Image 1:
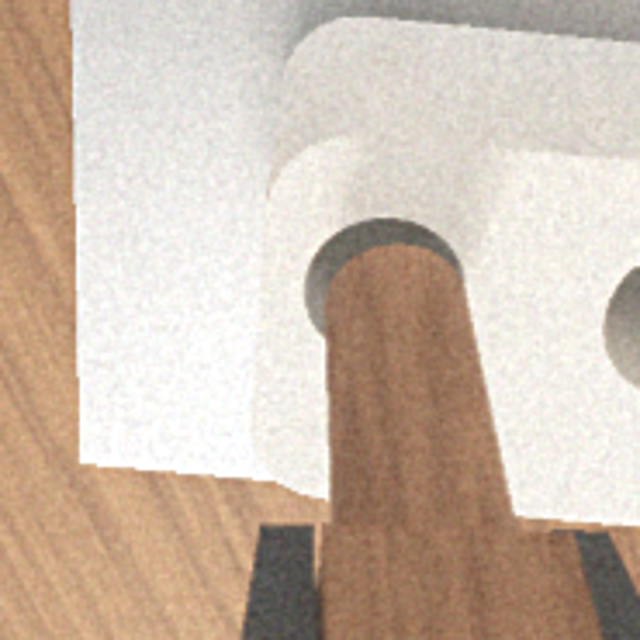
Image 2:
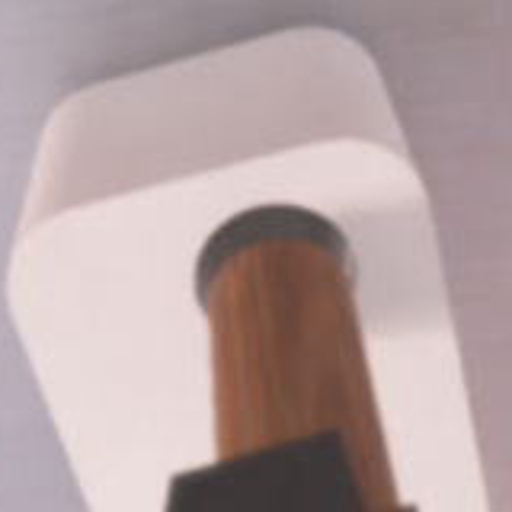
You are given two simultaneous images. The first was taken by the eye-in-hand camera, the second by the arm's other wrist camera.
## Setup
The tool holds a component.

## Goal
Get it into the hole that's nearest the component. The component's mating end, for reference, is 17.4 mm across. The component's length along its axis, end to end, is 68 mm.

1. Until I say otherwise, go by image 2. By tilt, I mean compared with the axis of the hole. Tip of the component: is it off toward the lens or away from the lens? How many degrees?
Toward the lens, 2°
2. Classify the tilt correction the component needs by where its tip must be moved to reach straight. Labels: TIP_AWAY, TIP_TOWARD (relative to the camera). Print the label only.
TIP_AWAY
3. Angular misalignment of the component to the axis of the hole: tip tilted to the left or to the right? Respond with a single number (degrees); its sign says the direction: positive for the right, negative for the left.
0
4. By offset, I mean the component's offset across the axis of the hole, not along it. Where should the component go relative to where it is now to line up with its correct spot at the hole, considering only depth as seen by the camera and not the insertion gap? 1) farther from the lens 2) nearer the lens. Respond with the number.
2
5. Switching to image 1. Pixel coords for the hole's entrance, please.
[384, 292]
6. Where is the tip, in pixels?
[395, 310]
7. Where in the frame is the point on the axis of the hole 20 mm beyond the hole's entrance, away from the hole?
[387, 378]
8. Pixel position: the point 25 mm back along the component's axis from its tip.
[410, 427]
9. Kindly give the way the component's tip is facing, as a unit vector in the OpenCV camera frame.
[-0.01, -0.59, 0.81]
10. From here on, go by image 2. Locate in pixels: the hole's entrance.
[275, 279]
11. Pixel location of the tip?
[280, 305]
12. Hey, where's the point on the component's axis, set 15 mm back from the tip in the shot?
[289, 373]
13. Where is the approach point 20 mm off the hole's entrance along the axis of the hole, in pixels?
[286, 362]
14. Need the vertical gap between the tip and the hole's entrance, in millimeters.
4.3
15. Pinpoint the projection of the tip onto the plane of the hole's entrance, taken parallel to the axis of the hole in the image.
[278, 289]
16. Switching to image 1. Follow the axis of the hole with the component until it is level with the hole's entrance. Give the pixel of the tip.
[394, 293]
